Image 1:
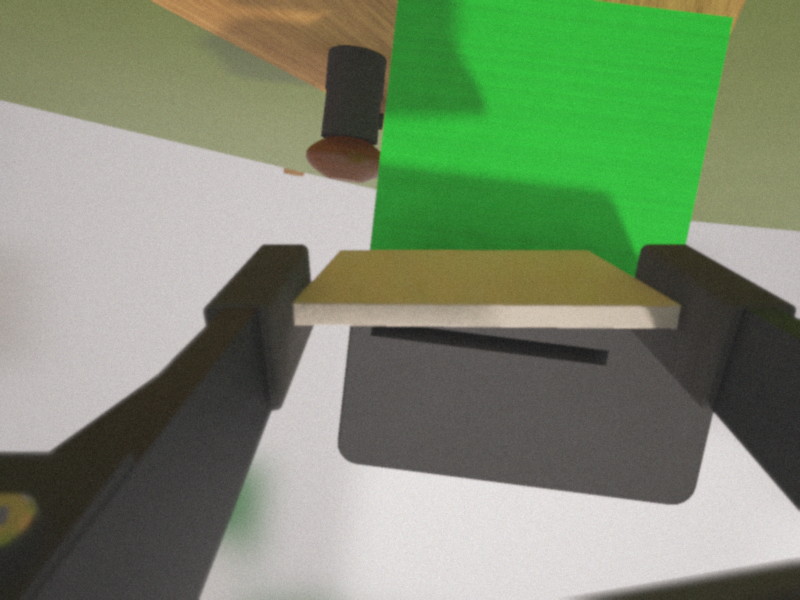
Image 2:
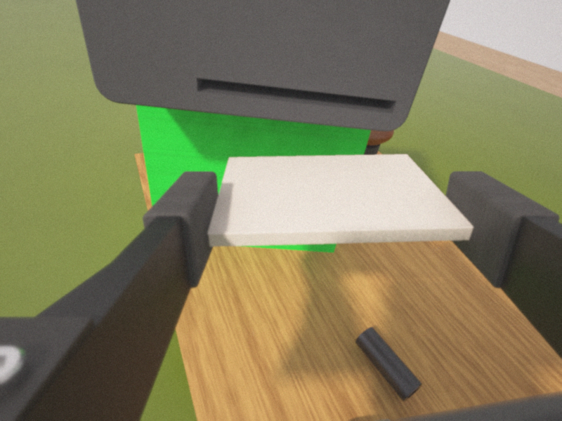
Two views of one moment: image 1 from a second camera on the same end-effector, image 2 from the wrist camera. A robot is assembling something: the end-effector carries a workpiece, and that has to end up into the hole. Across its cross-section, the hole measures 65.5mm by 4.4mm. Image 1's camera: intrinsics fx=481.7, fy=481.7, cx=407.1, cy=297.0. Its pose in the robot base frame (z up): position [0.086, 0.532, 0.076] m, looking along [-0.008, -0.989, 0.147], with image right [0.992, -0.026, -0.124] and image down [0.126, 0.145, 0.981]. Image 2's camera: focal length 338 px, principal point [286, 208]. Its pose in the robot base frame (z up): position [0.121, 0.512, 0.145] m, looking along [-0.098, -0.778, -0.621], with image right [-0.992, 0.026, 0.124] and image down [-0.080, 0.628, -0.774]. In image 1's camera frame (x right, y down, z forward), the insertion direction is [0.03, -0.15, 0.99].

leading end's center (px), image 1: [462, 257]
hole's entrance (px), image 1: [489, 343]
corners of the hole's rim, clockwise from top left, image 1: [372, 320], [608, 350], [606, 365], [370, 335]
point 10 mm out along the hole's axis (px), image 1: [494, 352]
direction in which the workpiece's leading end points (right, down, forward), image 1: [0.04, -0.28, 0.96]
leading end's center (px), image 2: [318, 160]
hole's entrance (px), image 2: [298, 96]
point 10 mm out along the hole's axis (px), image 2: [300, 108]
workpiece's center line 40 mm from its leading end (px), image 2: [336, 219]
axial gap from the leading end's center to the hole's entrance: 2 mm
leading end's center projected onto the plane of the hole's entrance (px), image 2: [317, 158]
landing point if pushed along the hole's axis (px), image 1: [462, 257]
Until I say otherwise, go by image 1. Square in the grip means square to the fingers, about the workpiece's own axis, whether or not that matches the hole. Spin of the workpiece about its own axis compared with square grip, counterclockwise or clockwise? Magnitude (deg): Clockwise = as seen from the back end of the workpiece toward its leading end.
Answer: 0 degrees
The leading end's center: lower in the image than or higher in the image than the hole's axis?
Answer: higher
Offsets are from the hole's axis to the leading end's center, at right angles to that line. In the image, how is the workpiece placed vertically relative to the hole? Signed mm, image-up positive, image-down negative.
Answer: +24 mm
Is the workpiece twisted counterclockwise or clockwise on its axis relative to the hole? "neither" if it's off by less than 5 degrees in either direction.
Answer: counterclockwise
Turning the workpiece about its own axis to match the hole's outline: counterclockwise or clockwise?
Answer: clockwise
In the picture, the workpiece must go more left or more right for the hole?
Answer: More right
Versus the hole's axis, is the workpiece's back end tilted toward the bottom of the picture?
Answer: yes
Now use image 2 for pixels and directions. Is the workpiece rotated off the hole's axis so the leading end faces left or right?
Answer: left
